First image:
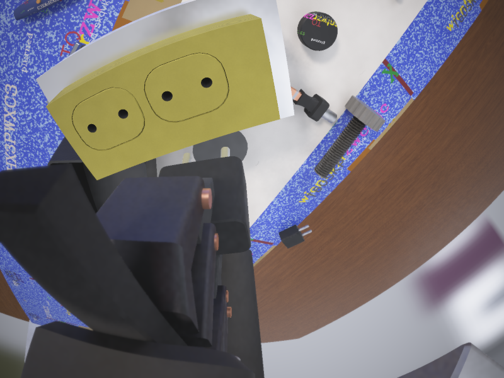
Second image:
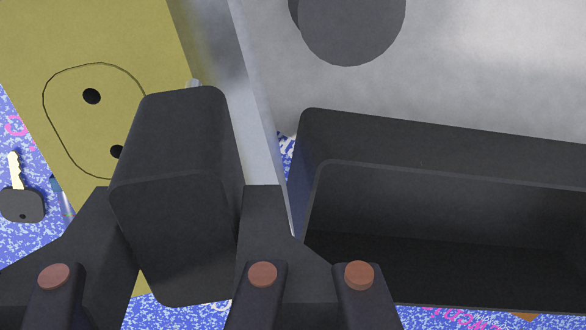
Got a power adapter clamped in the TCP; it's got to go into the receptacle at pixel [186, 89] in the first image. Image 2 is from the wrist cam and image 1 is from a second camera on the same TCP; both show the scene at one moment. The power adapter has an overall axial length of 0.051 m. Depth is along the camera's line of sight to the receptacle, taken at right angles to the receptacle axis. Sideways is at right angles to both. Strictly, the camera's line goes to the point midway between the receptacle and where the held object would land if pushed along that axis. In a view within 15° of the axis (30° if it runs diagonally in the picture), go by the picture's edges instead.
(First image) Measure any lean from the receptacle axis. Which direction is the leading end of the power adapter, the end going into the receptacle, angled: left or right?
right

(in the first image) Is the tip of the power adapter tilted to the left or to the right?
The tip is tilted to the right.

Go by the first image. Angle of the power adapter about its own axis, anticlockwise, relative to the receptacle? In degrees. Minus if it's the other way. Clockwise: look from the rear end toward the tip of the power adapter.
-5

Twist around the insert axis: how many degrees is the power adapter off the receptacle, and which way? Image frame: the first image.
5°, clockwise

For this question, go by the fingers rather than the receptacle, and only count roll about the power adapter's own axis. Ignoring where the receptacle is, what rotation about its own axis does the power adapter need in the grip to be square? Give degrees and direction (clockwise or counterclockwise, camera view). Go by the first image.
6° clockwise

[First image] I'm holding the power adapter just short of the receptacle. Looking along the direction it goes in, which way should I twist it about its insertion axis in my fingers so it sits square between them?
Clockwise

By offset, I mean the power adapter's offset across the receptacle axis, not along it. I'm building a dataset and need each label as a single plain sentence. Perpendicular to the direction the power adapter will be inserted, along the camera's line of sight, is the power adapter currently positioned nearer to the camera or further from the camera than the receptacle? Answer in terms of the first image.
It is positioned further from the camera.

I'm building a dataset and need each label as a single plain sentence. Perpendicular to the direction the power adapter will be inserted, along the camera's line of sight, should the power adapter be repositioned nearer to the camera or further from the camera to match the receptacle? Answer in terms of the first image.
It should be repositioned nearer to the camera.
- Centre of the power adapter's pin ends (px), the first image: [206, 152]
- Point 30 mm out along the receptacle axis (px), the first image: [184, 119]
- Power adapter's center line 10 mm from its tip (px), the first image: [204, 165]
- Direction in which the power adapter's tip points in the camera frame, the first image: [-0.07, -0.70, 0.71]
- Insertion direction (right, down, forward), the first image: [-0.20, -0.69, 0.70]
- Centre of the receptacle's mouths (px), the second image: [105, 125]
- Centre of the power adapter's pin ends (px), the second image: [202, 114]
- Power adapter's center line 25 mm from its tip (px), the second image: [195, 167]
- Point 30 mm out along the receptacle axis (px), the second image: [71, 174]
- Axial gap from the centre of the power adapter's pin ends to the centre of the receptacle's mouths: 9 mm
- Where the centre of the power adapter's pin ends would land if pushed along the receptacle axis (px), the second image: [204, 103]
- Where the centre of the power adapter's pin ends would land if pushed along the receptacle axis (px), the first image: [205, 142]
